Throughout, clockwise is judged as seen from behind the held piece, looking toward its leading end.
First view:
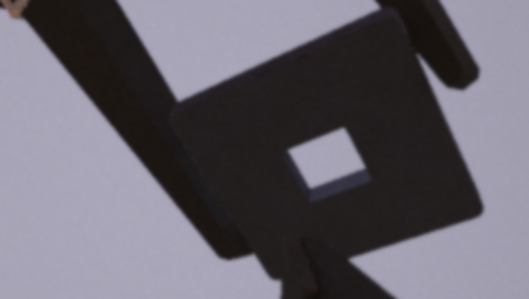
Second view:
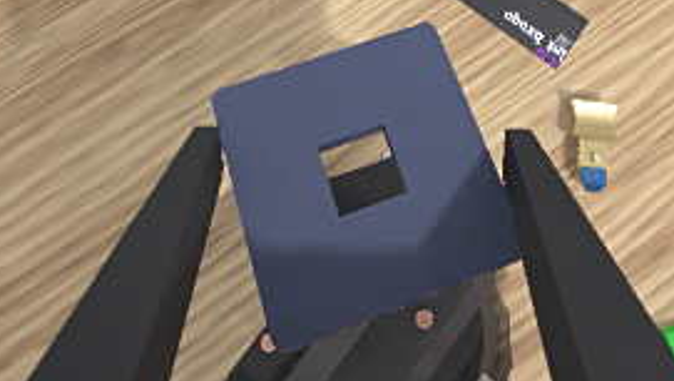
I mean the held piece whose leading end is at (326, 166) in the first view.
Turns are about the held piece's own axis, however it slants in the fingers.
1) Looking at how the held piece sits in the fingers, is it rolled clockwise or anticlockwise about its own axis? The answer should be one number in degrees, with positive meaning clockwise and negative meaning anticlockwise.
-19.8
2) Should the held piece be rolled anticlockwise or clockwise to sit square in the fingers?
clockwise
